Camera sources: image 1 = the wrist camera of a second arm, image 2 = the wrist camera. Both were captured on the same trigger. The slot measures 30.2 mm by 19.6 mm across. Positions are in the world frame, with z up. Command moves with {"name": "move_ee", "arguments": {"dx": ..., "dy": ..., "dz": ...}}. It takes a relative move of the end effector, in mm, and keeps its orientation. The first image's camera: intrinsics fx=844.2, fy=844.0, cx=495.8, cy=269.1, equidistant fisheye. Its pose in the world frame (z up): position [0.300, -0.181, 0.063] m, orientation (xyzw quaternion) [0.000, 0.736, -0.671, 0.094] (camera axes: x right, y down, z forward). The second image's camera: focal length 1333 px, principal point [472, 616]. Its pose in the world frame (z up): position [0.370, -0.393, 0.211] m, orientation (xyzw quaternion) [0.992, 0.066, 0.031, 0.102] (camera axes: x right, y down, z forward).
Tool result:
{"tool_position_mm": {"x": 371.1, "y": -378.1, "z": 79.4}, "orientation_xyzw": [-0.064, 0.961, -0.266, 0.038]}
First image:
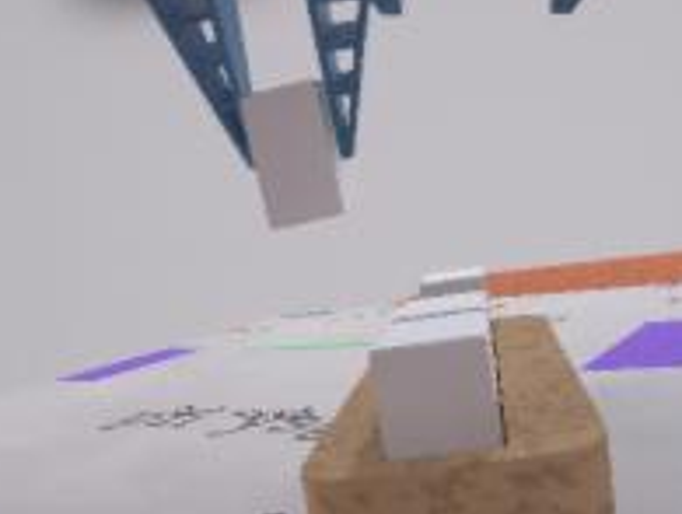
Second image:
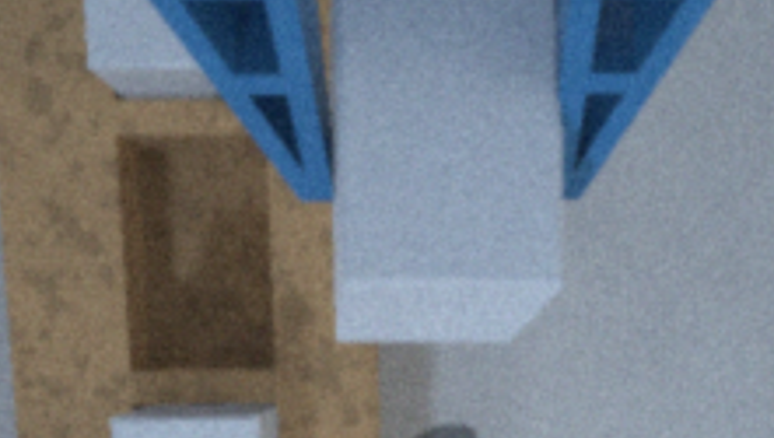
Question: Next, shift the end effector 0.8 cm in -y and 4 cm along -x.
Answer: {"name": "move_ee", "arguments": {"dx": -40.0, "dy": -8.0, "dz": 0.0}}
